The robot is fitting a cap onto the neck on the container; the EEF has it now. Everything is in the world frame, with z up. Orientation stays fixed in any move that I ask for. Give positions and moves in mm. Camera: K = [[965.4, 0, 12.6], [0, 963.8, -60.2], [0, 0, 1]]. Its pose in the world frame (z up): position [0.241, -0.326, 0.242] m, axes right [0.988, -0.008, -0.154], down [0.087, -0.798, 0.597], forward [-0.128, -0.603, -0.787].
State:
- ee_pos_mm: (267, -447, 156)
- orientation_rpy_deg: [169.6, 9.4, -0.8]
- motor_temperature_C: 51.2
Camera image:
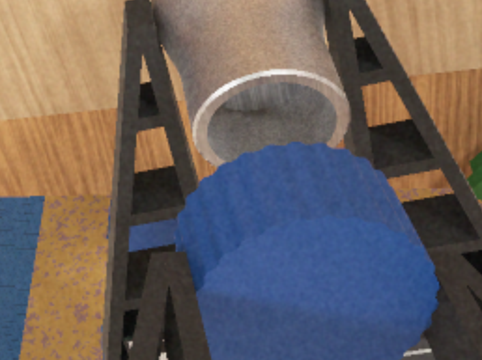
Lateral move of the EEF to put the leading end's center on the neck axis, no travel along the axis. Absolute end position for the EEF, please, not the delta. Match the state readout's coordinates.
(270, -450, 155)
